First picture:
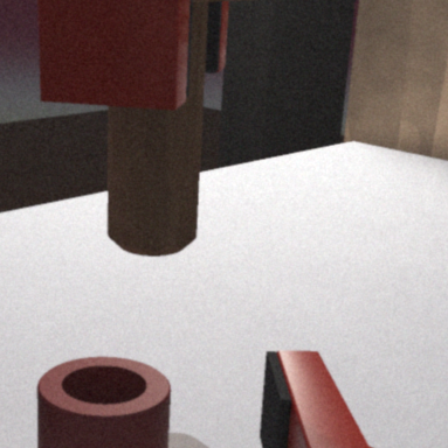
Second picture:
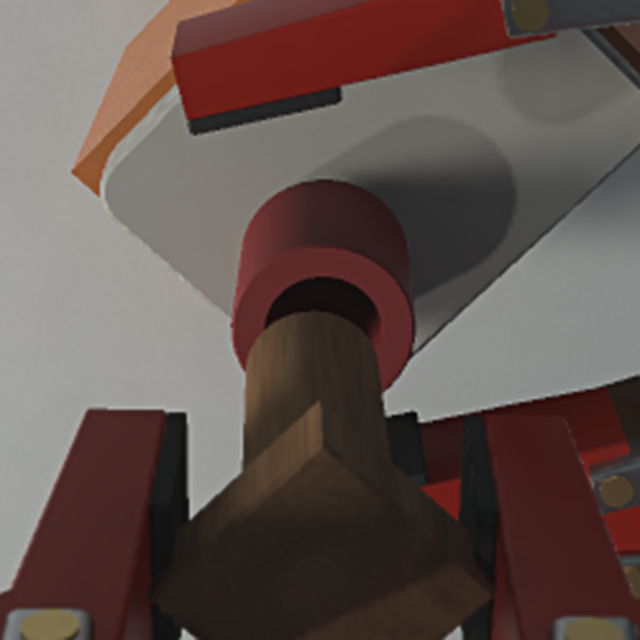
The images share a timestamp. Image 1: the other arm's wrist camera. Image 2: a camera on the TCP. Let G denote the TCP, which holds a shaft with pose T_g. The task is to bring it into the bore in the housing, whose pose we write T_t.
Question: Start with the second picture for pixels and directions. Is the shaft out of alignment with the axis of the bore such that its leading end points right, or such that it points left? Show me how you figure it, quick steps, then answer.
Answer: Leading end at (312, 365)
50 mm back along its center line: (323, 597)
If it were straight, that would be at (304, 597)
The difference has a component of 18.5 px right
At about 11.01 px/mm, that's 18.5 / 11.01 = 1.7 mm
Its rear end leans asin(1.7 / 50) = 2° that way, so its leading end points left
Answer: Left
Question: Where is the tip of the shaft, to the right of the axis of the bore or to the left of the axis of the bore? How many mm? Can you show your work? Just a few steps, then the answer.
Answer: Leading end at (312, 365), bore at (323, 331)
Gap along the axis ≈ 27.5 mm
Pushed straight in, it lands at (315, 277)
Its miss has a component of 9.6 px left
Scale that way ≈ 7.56 px/mm
Offset = 9.6 / 7.56 = 1.3 mm
Answer: 1.3 mm left
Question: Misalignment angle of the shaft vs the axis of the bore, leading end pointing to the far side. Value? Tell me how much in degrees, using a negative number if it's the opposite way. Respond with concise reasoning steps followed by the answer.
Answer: If it were straight, the shaft would be seen about 25° from end-on
It's seen about 25° from end-on
Its rear end leans 25 - 25 = 0°
Answer: 0
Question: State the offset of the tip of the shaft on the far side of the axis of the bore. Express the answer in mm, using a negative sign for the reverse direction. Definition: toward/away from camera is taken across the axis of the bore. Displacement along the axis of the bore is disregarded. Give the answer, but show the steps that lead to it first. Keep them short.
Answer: The second picture: leading end at (312, 365), bore at (323, 331)
The first picture: leading end at (151, 244), bore at (104, 384)
Let g be the gap along the axis, d the offset away from the second picture's camera, and s the offset to the right in the second picture
s ≈ -1.3 mm
In the second picture it looks 4.0 mm out along the axis: 0.4 g + 0.92 d + 0.01 s = 4.0
In the first picture it looks 24.2 mm out along the axis: 0.89 g + 0.12 d - 0.44 s = 24.2
Solving: g = 27.6 mm, d = -7.6 mm
Answer: -7.6
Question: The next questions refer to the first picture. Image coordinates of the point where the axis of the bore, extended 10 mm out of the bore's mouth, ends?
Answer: (105, 334)
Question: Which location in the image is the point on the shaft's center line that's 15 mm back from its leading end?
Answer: (154, 160)
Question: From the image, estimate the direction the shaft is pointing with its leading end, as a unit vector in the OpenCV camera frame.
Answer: [-0.02, 0.93, 0.38]
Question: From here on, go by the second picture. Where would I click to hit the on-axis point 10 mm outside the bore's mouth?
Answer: (322, 362)
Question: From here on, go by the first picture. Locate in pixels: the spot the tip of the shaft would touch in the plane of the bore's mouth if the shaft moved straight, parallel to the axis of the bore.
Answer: (146, 386)
